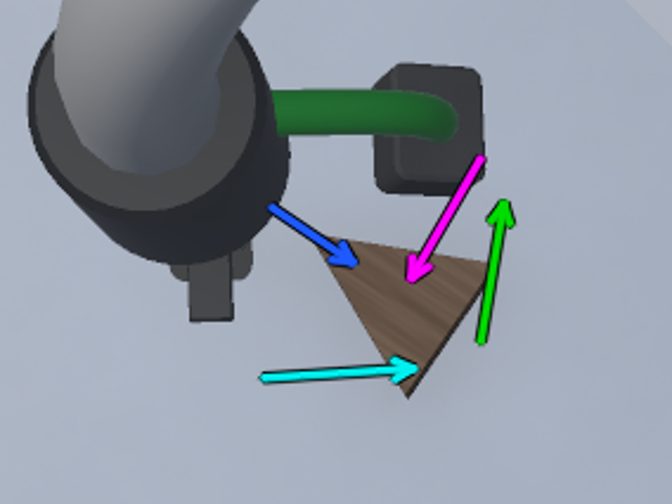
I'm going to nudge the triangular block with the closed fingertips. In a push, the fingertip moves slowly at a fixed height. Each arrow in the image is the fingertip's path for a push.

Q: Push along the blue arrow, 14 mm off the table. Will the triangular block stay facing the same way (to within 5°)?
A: Yes

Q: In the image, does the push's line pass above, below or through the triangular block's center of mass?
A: Through it

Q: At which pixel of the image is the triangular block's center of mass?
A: (404, 301)

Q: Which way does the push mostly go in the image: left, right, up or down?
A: right
